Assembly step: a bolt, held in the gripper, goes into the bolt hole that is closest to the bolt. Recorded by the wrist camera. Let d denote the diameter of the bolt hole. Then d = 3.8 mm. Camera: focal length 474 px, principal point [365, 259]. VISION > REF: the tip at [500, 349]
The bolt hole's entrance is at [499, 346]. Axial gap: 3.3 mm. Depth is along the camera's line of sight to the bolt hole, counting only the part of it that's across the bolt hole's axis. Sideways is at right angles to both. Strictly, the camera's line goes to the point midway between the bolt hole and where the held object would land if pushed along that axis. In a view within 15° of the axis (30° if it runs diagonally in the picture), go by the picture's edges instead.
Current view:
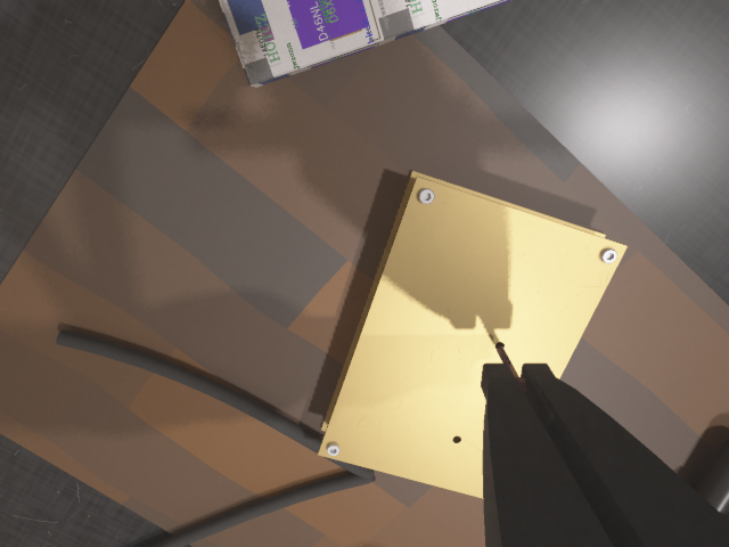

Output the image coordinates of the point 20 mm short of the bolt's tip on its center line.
[514, 377]
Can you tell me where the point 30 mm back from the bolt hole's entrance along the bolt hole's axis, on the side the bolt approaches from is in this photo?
[524, 388]
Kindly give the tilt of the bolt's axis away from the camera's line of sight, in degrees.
32°
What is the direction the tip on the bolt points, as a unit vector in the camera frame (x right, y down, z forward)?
[0.01, -0.30, 0.95]
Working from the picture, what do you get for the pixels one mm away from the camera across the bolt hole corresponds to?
2.2
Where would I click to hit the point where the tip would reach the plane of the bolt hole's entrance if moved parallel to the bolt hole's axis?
[497, 345]
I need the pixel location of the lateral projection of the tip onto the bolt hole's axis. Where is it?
[502, 350]
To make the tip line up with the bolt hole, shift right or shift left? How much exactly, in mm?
Right, 0.6 mm
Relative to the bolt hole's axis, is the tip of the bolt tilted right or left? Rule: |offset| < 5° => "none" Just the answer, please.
none
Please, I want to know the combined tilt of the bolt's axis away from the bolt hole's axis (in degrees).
1°
